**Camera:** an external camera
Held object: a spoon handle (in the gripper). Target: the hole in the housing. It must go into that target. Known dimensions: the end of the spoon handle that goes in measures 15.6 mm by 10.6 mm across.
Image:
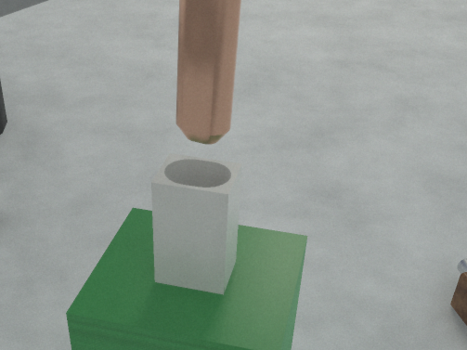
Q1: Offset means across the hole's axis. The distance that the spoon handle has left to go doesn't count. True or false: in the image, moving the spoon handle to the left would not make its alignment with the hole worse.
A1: True

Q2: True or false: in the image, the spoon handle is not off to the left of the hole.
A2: True

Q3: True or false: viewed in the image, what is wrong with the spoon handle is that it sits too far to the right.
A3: True

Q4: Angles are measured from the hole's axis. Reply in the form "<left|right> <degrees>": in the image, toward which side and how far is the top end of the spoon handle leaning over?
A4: right 2

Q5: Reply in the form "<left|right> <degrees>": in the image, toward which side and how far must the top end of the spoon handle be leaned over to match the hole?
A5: left 2

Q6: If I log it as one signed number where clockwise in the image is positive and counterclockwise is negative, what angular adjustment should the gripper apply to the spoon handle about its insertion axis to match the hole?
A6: -9°

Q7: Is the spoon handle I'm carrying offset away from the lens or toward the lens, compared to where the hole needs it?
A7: It's offset toward the lens.

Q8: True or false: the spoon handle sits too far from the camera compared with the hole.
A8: False

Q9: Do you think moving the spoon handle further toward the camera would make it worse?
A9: Yes
